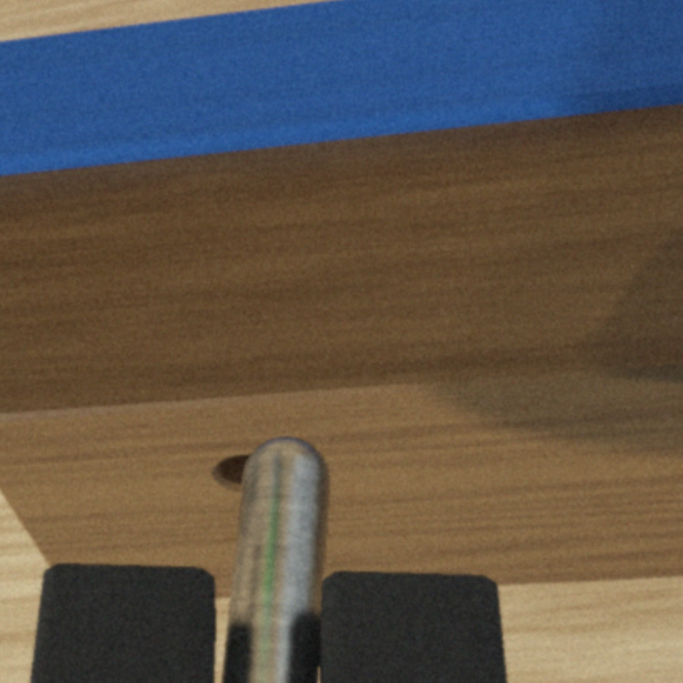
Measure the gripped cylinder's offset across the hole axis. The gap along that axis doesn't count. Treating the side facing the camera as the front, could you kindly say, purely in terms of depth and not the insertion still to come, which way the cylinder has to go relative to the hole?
Toward the back
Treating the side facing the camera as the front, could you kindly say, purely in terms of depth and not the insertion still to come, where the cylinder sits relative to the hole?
In front of it
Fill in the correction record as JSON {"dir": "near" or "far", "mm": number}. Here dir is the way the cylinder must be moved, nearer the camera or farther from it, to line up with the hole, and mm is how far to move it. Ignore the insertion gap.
{"dir": "far", "mm": 26.0}
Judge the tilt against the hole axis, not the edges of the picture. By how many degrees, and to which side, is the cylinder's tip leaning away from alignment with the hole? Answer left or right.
3.9 degrees, right
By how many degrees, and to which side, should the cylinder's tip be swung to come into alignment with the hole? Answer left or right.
3.9 degrees, left
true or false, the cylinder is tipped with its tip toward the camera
false
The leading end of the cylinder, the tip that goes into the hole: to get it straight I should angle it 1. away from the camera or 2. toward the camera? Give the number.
2
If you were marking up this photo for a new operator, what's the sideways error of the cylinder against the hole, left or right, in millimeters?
Right, 2.7 mm
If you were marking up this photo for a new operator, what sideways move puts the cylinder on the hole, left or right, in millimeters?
Left, 2.7 mm
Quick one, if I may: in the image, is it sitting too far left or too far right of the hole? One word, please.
right
